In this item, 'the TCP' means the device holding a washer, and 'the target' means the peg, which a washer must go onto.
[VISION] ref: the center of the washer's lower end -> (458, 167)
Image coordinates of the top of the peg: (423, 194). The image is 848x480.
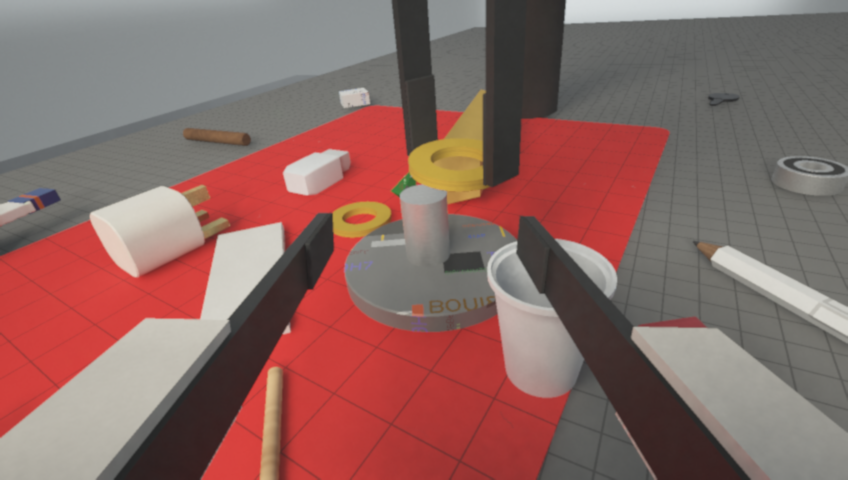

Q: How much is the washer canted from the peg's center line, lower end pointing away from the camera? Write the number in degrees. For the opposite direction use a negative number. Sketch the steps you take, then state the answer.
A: If it were straight, the washer would be seen about 68° from end-on
It's seen about 64° from end-on
Its upper end leans 68 - 64 = 4° nearer to the camera, so its lower end points further from the camera
Answer: 4
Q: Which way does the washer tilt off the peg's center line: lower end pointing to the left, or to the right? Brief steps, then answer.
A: Lower end at (458, 167)
10 mm back along its center line: (459, 142)
If it were straight, that would be at (457, 141)
The difference has a component of 1.3 px to the right
At about 2.83 px/mm, that's 1.3 / 2.83 = 0.5 mm
Its upper end leans asin(0.5 / 10) = 3° that way, so its lower end points to the left
Answer: left
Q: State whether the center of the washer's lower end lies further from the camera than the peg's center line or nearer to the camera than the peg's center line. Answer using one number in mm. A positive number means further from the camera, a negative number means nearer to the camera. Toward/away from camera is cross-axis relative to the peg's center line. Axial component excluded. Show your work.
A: Lower end at (458, 167), peg at (423, 194)
Gap along the axis ≈ 18.2 mm
Pushed straight on, it lands at (460, 211)
Its miss has a component of 19.8 px nearer to the camera
Scale that way ≈ 1.09 px/mm
Offset = 19.8 / 1.09 = 18.2 mm
Answer: -18.2
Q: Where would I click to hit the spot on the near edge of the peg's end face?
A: (423, 204)
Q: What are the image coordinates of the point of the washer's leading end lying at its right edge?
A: (508, 166)
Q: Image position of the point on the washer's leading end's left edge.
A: (409, 169)
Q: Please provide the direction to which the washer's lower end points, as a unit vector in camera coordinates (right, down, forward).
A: [0.04, 0.82, 0.57]
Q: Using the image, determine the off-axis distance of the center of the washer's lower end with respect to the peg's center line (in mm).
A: 23.3 mm
